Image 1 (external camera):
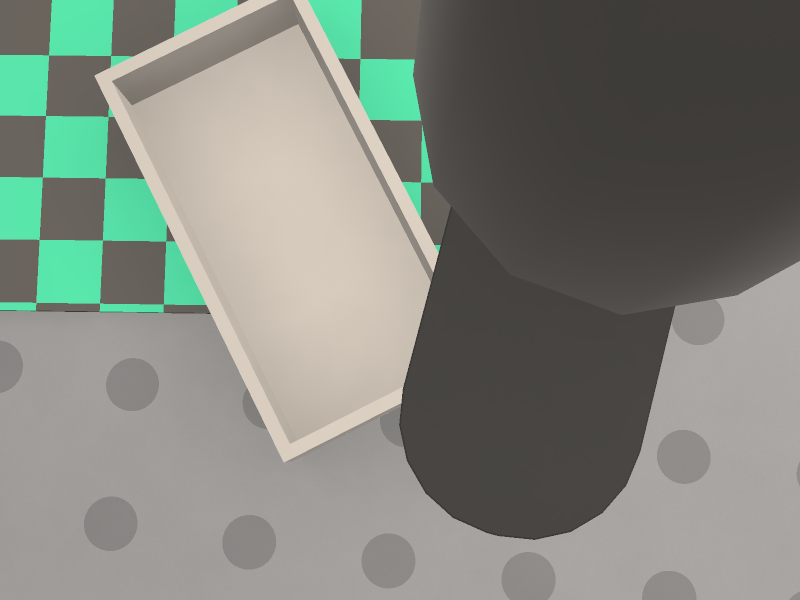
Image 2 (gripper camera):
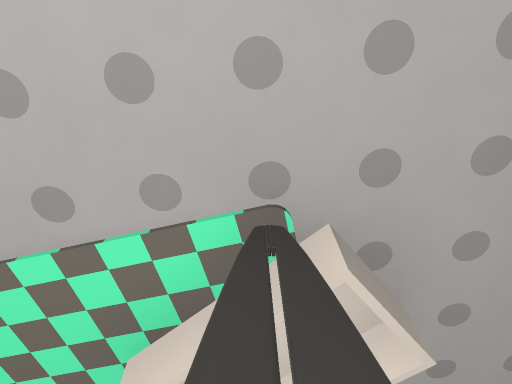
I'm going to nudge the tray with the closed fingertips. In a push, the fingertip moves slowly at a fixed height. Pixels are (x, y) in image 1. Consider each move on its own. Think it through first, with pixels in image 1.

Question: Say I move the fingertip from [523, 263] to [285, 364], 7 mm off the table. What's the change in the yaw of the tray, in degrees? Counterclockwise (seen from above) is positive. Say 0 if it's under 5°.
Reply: Center of mass: [296, 225]
Looking along the push, its line passes 39 mm left of the center of mass.
Pushing on the left turns it clockwise.
Answer: -42

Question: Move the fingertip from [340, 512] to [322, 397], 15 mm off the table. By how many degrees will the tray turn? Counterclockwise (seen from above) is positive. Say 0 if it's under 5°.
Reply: Center of mass: [296, 225]
The line of the push goes through the center of mass.
That leaves almost no lever to turn it.
Answer: 0
